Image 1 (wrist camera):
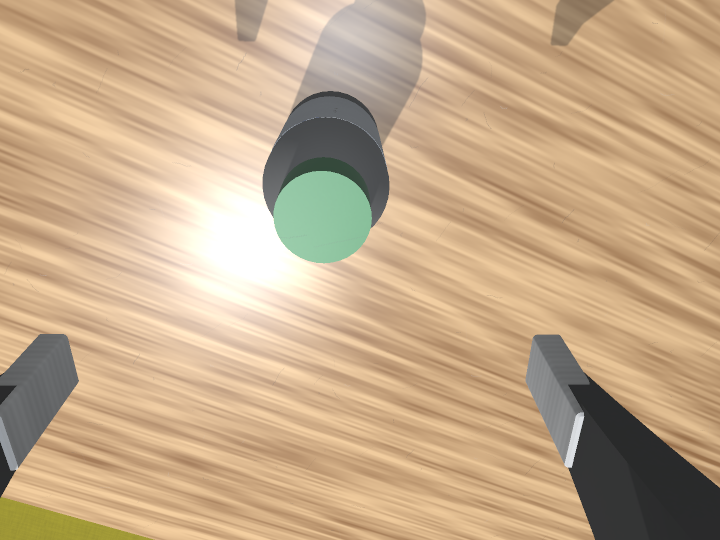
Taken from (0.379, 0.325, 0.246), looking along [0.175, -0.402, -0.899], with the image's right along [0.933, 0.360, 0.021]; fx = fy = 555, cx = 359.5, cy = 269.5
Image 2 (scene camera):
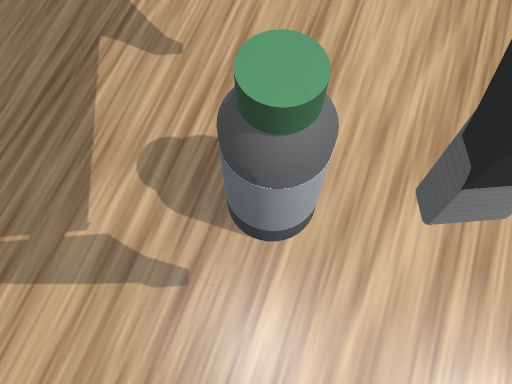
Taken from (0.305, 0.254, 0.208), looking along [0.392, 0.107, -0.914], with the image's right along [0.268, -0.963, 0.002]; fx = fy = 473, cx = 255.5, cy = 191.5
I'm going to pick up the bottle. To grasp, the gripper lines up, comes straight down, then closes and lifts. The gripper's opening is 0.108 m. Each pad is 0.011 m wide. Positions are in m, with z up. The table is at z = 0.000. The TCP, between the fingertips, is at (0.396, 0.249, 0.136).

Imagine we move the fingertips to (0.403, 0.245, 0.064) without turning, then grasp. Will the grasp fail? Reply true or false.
true

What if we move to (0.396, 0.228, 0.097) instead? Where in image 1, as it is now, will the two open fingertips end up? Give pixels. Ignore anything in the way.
(118, 339) and (459, 339)

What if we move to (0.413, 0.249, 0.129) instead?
(156, 360) and (578, 360)

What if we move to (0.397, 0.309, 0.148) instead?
(101, 135) and (712, 141)
